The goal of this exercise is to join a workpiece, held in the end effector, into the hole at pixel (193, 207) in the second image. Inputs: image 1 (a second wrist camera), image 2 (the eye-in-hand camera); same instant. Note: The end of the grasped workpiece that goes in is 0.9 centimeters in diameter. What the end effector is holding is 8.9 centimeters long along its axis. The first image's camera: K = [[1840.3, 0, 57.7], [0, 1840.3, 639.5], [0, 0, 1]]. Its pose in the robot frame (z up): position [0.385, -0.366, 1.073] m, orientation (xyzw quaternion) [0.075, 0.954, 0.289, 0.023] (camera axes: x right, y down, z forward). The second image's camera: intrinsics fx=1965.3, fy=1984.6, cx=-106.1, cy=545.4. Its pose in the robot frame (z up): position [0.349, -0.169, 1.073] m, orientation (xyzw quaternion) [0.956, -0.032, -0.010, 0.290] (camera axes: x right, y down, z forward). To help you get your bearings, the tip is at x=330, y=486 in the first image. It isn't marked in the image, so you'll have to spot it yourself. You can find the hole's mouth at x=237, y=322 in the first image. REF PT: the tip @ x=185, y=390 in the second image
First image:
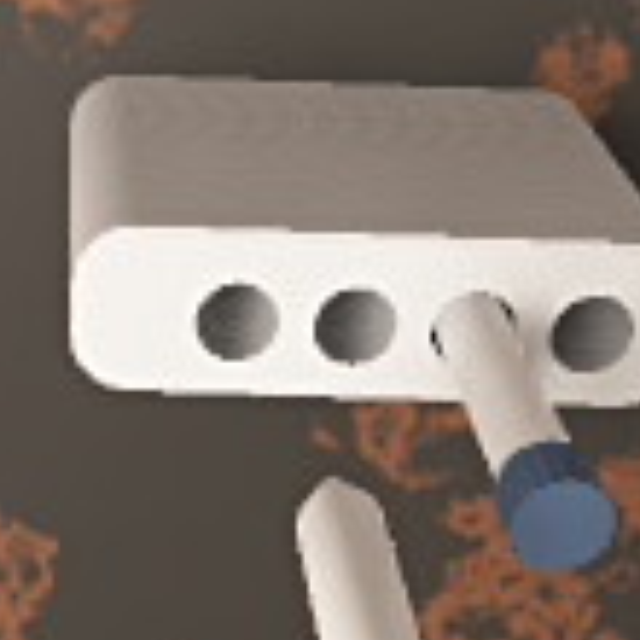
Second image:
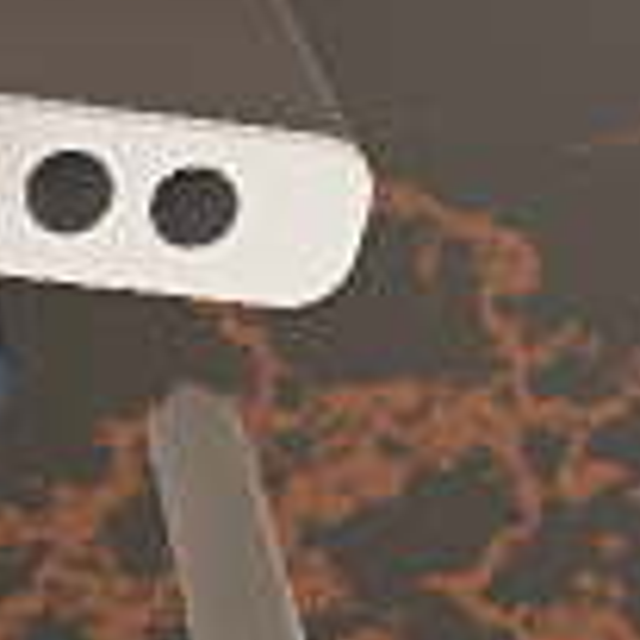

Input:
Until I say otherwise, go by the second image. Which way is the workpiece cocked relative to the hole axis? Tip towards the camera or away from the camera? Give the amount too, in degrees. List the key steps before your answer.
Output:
If it were straight, the workpiece would be seen about 30° from end-on
It's seen about 30° from end-on
Its tail end leans 30 - 30 = 0°
=> 0°
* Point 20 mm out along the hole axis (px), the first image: x=250, y=392
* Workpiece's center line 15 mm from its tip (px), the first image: x=348, y=559
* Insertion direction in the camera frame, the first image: [0.00, -0.56, 0.83]
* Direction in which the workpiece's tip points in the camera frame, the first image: [0.00, -0.56, 0.83]
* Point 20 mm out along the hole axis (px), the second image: x=217, y=283
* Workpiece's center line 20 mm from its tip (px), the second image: x=212, y=498
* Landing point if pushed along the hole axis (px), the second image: x=139, y=208
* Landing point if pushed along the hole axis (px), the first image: x=287, y=318
